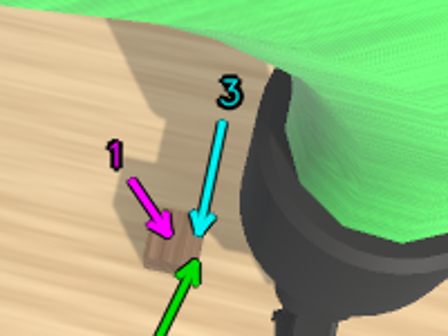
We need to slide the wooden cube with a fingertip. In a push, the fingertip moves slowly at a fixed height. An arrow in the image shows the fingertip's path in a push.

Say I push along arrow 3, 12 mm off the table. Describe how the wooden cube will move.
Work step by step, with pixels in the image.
The push goes from (222, 123) to (198, 232).
In the image, it goes mostly down.
The center of mass is at (175, 242).
The push's line passes right of the center of mass.
Pushing down, right of the center of mass, turns it clockwise.
Answer: It slides, and turns clockwise by about 20° (seen from above).
